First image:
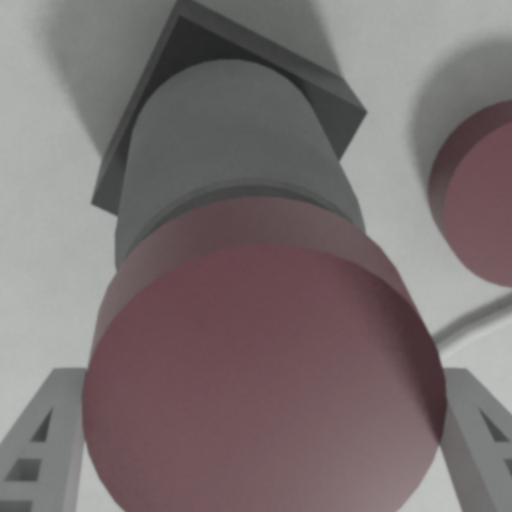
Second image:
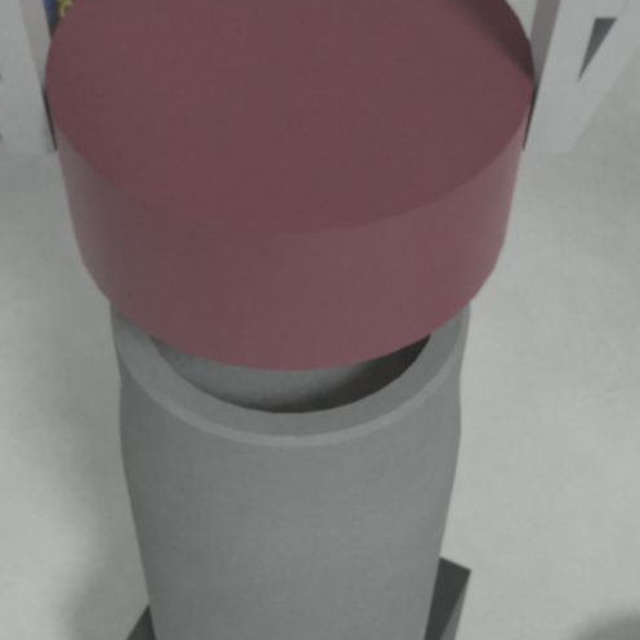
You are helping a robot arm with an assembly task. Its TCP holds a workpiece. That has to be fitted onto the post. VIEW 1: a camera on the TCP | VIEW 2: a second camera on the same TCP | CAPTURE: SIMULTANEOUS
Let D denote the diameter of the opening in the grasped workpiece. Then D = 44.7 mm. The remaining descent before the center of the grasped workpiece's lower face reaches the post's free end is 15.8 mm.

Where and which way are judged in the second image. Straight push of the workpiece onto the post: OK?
Yes. It's lined up and straight, so push it straight on.
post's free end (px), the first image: [248, 309]
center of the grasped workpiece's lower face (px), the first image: [254, 351]
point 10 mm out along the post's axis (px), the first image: [252, 335]
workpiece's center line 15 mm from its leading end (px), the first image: [261, 398]
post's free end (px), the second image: [290, 291]
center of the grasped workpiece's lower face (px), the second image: [290, 200]
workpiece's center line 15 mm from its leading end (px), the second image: [289, 96]
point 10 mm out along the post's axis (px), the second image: [290, 235]
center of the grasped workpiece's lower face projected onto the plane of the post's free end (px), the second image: [290, 291]
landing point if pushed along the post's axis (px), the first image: [248, 309]
